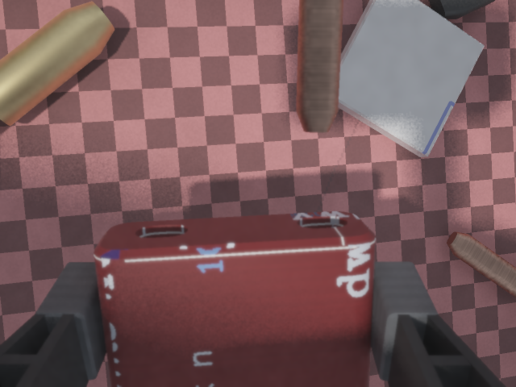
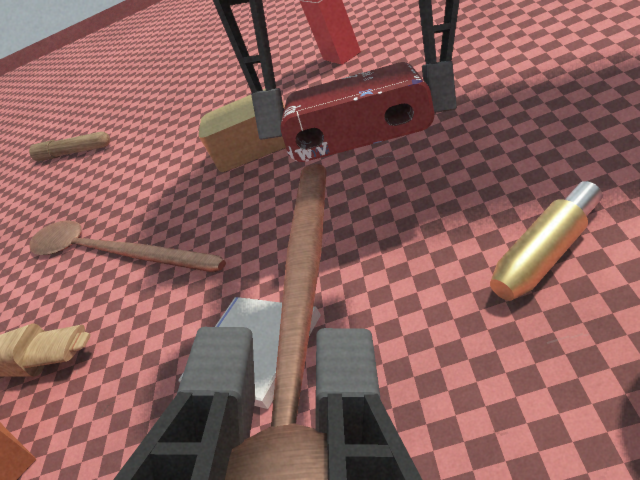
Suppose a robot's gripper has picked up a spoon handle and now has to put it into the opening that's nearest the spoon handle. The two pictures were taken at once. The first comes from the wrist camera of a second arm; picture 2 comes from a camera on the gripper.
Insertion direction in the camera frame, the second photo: [0.00, -0.44, 0.90]
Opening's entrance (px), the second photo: (309, 138)
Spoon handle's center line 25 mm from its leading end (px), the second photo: (310, 198)
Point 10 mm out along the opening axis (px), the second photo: (309, 147)
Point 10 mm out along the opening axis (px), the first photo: (322, 172)
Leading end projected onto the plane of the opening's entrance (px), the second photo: (314, 152)
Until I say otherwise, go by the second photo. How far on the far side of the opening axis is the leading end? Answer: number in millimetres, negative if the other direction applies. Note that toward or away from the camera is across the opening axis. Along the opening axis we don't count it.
4.9
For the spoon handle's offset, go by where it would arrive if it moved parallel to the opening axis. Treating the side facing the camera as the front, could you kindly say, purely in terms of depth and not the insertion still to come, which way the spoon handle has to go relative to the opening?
Toward the front
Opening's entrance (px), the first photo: (322, 222)
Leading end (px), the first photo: (316, 131)
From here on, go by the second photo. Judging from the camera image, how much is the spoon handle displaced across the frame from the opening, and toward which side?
1.9 mm toward the right
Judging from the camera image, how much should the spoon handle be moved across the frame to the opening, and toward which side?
1.9 mm toward the left
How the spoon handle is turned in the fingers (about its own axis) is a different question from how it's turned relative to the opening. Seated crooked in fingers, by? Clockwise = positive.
-13°
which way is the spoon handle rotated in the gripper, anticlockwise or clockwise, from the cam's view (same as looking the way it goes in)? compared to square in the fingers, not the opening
anticlockwise
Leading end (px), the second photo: (314, 168)
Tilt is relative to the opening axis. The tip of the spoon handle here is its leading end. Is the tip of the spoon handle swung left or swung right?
It's swung right.
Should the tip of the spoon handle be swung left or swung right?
It should be swung left.
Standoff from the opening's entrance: 17.3 mm
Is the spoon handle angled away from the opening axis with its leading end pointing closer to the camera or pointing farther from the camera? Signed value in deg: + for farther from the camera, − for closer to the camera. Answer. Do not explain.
-1
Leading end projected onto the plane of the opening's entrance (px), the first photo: (315, 214)
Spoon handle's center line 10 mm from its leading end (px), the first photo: (318, 79)
